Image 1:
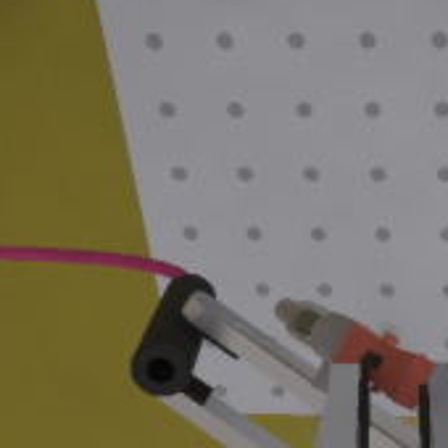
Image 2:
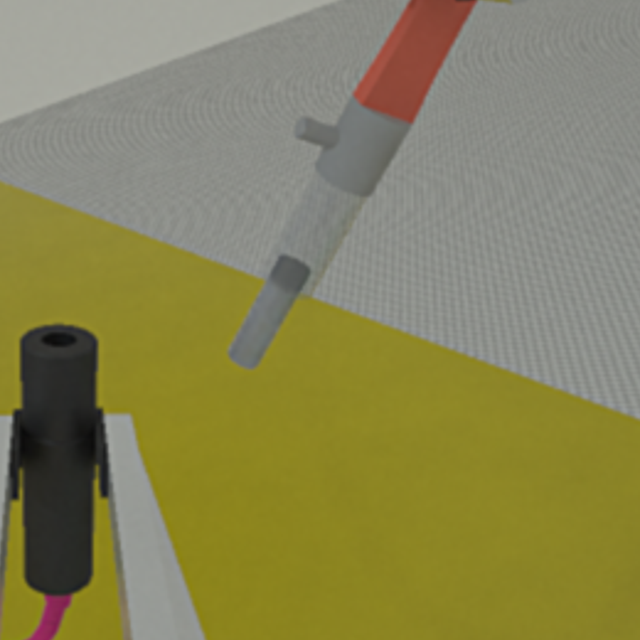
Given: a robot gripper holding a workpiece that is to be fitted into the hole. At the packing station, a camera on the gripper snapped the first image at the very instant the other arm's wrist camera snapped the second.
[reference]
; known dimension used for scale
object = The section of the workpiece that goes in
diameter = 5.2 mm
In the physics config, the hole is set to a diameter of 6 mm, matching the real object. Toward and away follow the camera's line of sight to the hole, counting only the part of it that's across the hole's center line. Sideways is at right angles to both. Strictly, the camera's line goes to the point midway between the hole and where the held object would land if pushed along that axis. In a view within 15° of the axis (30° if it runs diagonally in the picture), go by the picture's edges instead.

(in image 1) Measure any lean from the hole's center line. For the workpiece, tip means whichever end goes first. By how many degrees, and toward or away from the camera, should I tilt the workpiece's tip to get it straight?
15.7 degrees, toward the camera.

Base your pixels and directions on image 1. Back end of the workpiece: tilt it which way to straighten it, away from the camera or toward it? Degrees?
Away from the camera, 15.7°

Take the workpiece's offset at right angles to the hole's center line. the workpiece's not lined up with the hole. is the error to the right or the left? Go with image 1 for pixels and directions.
to the right

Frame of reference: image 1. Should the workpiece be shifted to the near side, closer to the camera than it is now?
No

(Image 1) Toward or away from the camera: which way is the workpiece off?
Toward the camera

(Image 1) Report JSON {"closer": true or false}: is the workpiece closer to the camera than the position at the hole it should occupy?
{"closer": true}

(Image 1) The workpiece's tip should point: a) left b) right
b

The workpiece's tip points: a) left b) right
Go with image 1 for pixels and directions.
a
